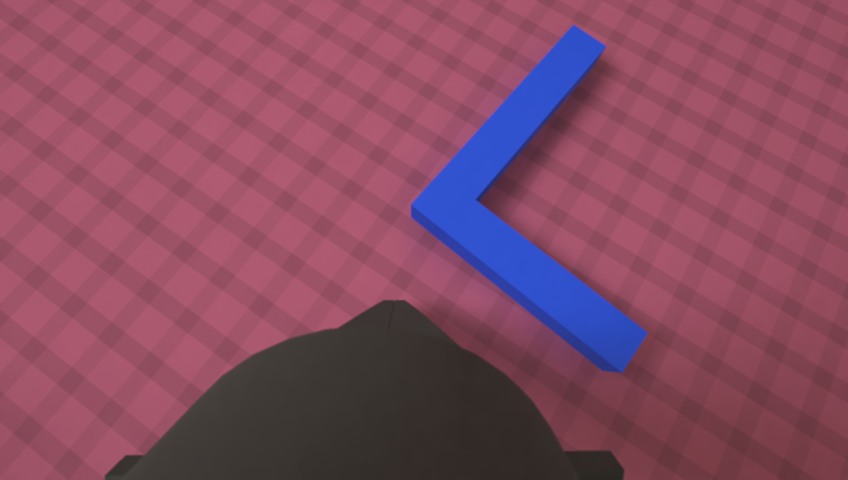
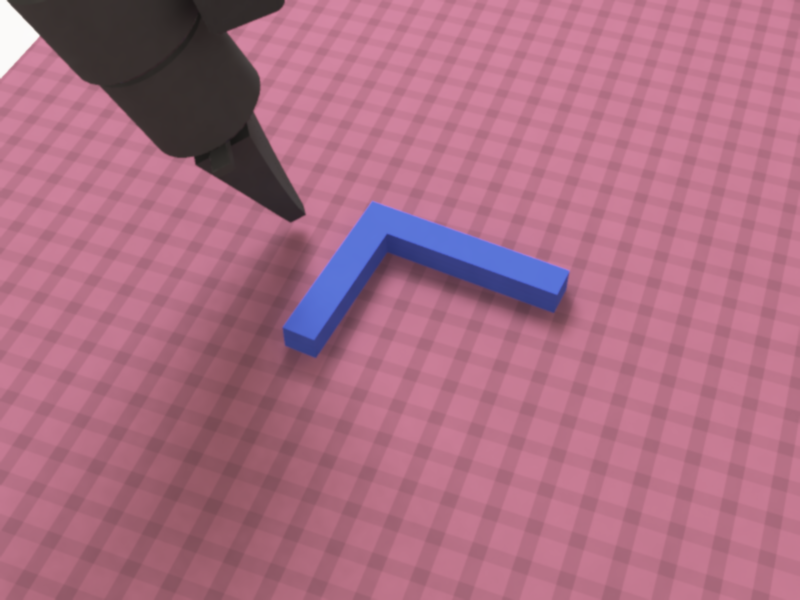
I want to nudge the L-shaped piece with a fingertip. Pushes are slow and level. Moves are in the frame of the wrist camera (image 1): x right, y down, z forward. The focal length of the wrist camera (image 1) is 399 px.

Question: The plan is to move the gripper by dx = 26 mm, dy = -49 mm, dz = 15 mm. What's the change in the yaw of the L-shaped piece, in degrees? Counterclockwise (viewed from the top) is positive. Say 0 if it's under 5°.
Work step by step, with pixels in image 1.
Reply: The push goes from [394, 311] to [455, 196].
In image 1, it goes mostly up.
The center of mass is at [521, 189].
The push's line passes left of the center of mass.
Pushing up, left of the center of mass, turns it clockwise.
Answer: -12
